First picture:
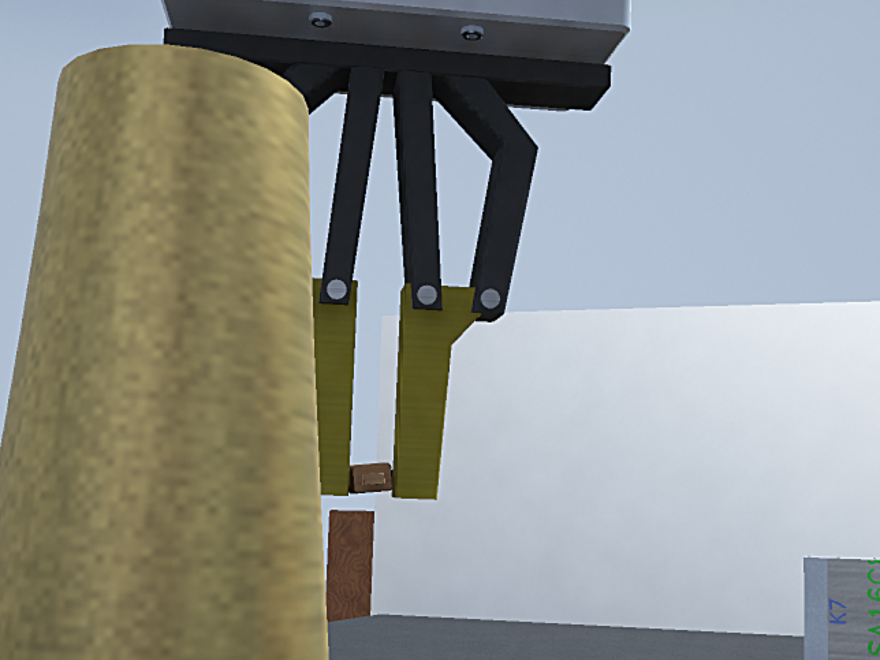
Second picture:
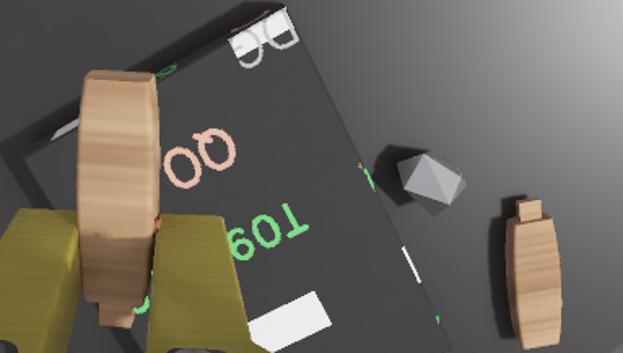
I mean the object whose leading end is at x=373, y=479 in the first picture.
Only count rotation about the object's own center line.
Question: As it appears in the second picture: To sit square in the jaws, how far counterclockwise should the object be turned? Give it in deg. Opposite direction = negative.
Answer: +7
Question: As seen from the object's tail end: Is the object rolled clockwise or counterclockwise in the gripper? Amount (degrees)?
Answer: Clockwise, 7°
